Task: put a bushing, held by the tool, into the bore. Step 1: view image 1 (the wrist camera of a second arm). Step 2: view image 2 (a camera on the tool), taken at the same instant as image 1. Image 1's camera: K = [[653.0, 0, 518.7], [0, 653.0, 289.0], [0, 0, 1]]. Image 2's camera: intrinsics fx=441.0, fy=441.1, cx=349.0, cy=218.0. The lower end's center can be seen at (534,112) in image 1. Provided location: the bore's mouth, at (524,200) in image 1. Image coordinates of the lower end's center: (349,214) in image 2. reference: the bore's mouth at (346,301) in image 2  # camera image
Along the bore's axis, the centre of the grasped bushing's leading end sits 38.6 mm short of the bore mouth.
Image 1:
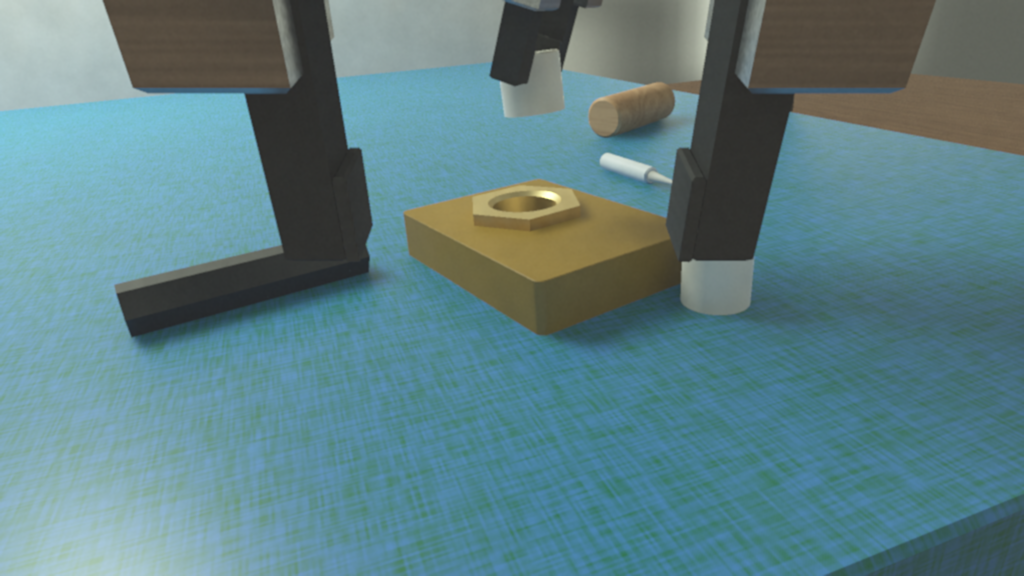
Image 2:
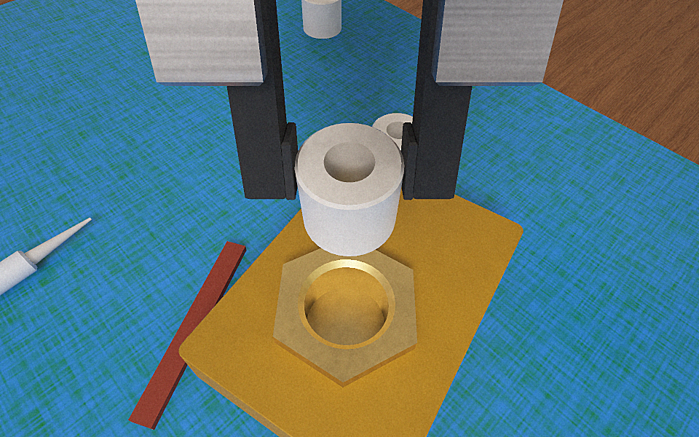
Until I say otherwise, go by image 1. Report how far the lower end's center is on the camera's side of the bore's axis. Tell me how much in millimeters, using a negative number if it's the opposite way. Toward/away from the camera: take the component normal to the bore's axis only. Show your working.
Image 1: lower end at (534,112), bore at (524,200)
Image 2: lower end at (349,214), bore at (346,301)
Let g be the gap along the axis, d the offset away from image 1's camera, and s the offset to the right in image 1
s ≈ 6.6 mm
In image 1 it looks 36.2 mm out along the axis: 0.96 g + 0.29 d = 36.2
In image 2 it looks -0.2 mm across the axis (right is positive): -0.9 d - 0.44 s = -0.2
Solving: g = 38.6 mm, d = -3.0 mm
=> 3.0

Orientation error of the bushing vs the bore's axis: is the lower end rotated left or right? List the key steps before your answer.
Lower end at (534,112)
10 mm back along its center line: (531,87)
If it were straight, that would be at (533,86)
The difference has a component of 1.7 px left
At about 2.45 px/mm, that's 1.7 / 2.45 = 0.7 mm
Its rear end leans asin(0.7 / 10) = 4° that way, so its lower end points right
=> Right

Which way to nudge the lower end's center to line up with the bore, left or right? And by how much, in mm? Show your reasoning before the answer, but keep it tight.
Lower end at (534,112), bore at (524,200)
Gap along the axis ≈ 38.6 mm
Pushed straight in, it lands at (539,201)
Its miss has a component of 14.9 px right
Scale that way ≈ 2.27 px/mm
Offset = 14.9 / 2.27 = 6.6 mm
=> Left, 6.6 mm

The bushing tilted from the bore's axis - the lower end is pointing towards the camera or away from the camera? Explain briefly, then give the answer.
If it were straight, the bushing would be seen about 81° from end-on
It's seen about 84° from end-on
Its rear end leans 84 - 81 = 3° away from the camera, so its lower end points towards the camera
=> Towards
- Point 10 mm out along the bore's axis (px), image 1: (523,178)
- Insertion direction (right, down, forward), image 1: [0.06, 0.91, 0.41]
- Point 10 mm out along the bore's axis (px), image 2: (347,287)
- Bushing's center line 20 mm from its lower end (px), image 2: (349,169)
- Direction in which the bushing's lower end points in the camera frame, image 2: [0.00, 0.52, 0.85]
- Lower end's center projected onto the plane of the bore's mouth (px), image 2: (346,282)
